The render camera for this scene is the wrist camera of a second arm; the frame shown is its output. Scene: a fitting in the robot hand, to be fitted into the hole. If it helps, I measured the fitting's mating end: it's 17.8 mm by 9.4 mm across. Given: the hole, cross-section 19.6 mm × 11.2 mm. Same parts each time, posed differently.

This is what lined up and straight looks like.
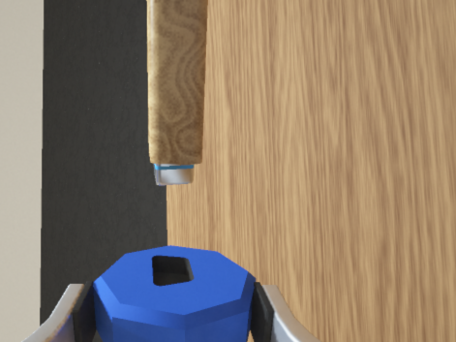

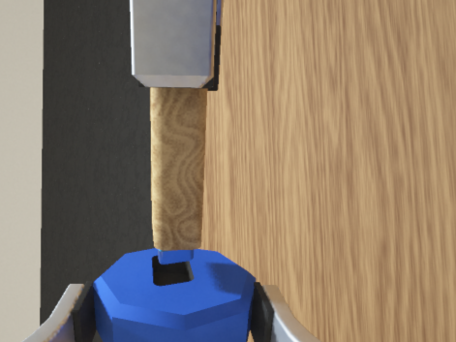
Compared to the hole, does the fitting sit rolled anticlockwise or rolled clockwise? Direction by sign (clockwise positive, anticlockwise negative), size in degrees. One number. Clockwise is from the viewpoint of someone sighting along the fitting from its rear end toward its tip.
0.0

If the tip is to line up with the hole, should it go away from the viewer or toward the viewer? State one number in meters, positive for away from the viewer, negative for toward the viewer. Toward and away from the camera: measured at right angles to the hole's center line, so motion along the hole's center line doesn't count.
0.0000

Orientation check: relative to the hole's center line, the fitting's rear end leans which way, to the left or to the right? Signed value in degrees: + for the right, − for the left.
0.0
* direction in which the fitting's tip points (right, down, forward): [-0.02, 0.94, 0.35]

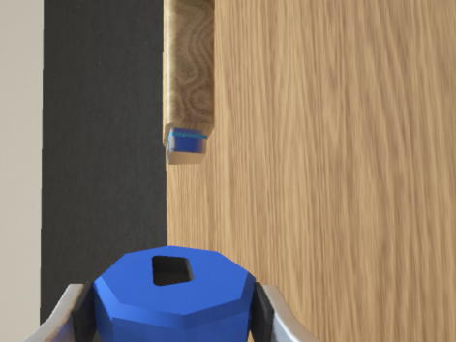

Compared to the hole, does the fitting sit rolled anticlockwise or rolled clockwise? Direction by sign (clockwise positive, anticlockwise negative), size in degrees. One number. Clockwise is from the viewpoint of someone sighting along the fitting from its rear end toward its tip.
1.9

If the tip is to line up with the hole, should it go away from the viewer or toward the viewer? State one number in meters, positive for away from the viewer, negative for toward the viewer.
-0.0039

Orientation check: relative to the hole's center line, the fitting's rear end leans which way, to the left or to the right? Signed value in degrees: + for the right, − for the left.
-0.8
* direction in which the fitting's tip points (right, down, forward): [0.00, 1.00, 0.00]

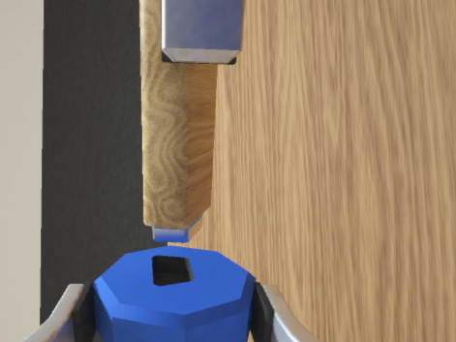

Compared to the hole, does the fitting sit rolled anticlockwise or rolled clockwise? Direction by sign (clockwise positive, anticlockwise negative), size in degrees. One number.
25.6

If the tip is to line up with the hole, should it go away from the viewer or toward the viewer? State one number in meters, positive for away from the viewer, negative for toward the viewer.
-0.0018

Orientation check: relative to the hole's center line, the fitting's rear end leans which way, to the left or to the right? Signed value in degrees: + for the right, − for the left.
0.0
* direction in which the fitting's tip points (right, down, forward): [-0.02, 0.94, 0.35]

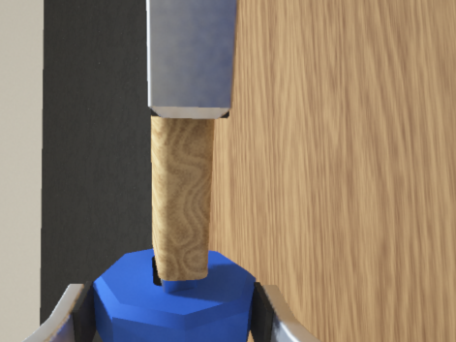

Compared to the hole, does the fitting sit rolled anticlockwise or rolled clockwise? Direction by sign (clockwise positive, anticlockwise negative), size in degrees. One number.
-2.5

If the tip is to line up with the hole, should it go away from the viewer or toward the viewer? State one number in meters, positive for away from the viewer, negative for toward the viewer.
0.0051

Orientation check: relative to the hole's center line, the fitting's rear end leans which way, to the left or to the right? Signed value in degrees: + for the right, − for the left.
0.0
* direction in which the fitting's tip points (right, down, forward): [-0.02, 0.94, 0.35]

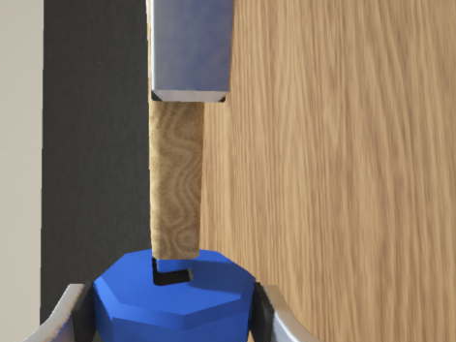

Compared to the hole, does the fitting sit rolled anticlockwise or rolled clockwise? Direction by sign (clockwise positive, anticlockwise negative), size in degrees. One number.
0.0

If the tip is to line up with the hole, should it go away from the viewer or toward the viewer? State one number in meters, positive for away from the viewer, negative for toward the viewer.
-0.0004

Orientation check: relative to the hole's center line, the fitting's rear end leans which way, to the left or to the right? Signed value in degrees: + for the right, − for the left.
-0.1
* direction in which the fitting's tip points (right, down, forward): [-0.02, 0.94, 0.35]

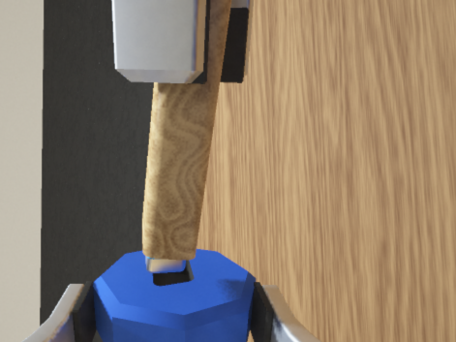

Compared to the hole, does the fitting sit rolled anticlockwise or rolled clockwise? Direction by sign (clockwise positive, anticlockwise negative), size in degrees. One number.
-0.4

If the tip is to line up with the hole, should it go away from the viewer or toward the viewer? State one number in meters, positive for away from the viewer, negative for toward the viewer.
0.0090

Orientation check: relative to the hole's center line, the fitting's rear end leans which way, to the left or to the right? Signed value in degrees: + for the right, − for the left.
5.7
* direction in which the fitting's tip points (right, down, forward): [-0.12, 0.94, 0.33]

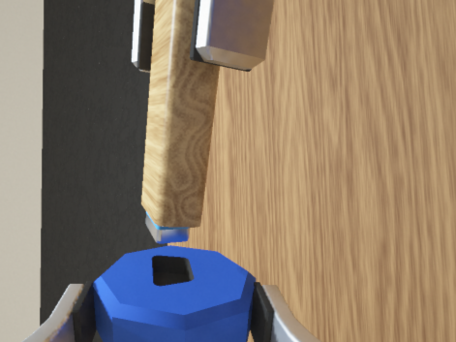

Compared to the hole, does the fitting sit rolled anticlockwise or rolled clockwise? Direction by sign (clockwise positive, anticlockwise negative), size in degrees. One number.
-8.8

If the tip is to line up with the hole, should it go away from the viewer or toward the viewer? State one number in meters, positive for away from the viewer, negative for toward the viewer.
-0.0008

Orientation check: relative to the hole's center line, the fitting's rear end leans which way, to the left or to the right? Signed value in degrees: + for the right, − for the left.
4.8
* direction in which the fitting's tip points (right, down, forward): [-0.10, 0.95, 0.29]
